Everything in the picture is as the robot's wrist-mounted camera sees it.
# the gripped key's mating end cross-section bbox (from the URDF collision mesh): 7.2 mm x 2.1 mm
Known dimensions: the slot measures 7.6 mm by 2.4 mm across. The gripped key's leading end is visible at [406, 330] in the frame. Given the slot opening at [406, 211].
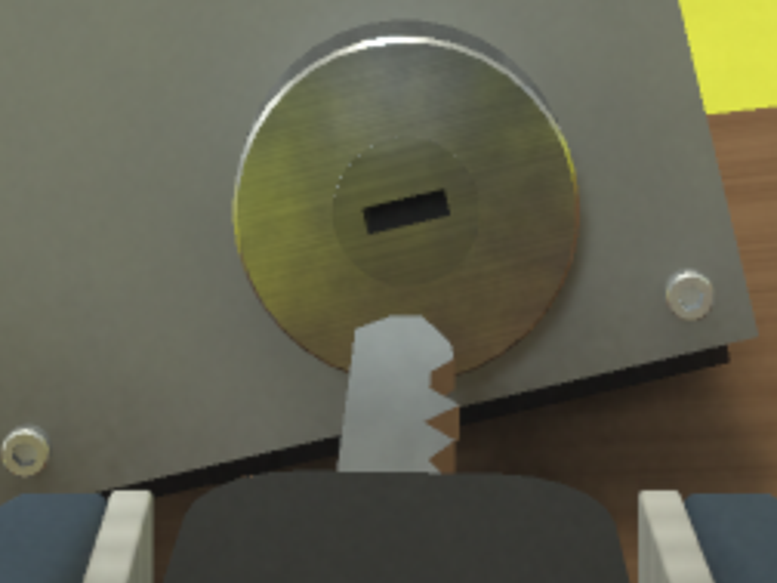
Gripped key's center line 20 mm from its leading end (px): [402, 441]
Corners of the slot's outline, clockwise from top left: [361, 207], [444, 188], [450, 215], [368, 234]
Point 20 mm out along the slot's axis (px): [410, 292]
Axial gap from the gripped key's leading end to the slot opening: 26.2 mm
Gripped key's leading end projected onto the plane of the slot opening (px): [401, 218]
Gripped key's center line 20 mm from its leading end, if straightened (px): [412, 457]
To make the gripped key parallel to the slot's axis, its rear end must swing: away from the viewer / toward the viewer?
Away
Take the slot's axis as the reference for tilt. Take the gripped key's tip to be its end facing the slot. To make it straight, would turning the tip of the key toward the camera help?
Yes
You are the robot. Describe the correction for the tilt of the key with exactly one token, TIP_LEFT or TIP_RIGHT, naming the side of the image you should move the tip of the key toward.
TIP_LEFT
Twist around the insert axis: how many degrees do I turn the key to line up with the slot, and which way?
13°, counterclockwise
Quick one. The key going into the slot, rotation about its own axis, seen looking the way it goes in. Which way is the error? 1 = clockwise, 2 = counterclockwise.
1
